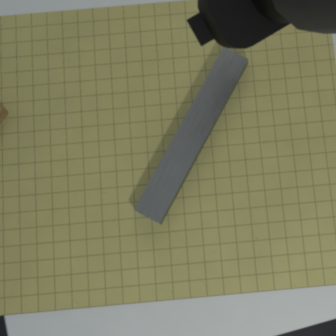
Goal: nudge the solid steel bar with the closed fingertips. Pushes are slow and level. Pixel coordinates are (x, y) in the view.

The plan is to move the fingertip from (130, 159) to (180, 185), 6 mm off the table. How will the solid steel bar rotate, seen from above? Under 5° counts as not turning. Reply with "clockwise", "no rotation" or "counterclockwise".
counterclockwise
